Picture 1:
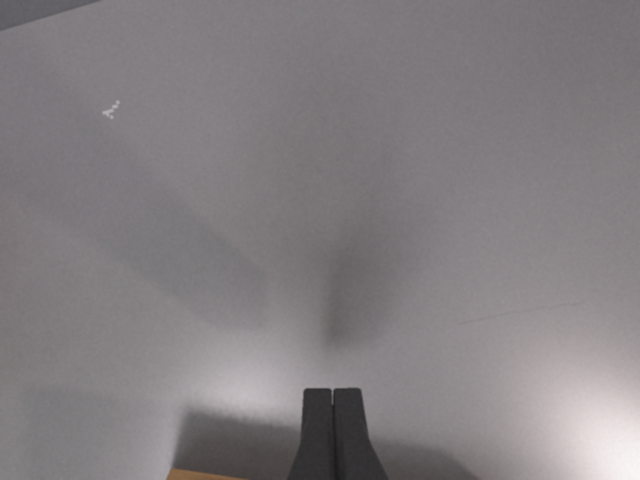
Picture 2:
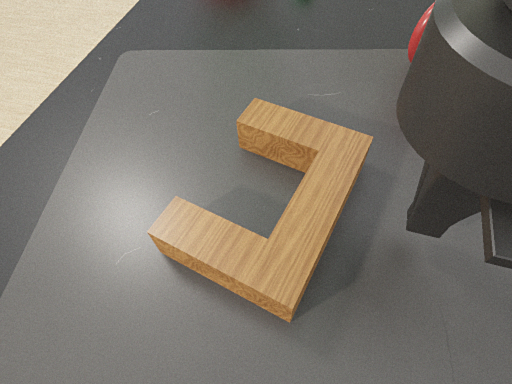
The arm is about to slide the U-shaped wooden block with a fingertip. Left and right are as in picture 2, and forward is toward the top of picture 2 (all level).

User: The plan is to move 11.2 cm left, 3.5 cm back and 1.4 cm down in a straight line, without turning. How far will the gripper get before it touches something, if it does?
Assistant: About 5.2 cm
